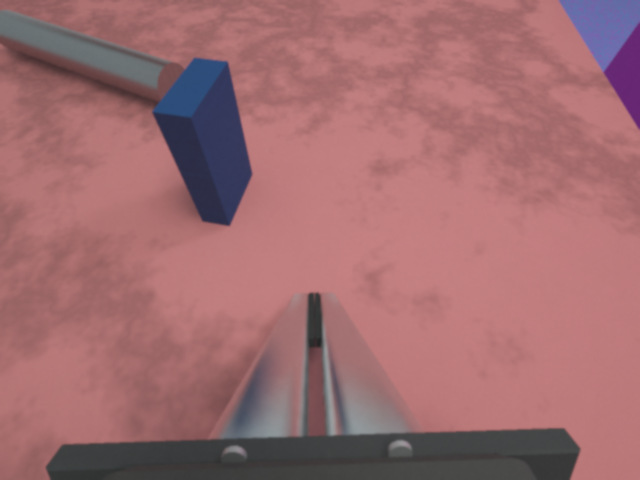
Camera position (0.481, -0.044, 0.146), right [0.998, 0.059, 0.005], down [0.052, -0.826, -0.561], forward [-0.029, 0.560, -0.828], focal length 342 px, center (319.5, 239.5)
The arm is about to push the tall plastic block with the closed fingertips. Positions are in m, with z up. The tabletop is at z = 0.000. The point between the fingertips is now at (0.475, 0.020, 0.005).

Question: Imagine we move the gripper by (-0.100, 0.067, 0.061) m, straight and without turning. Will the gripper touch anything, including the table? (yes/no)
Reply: yes

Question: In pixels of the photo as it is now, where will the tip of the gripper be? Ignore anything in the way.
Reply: (84, 73)

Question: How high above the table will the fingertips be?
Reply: 0.066 m
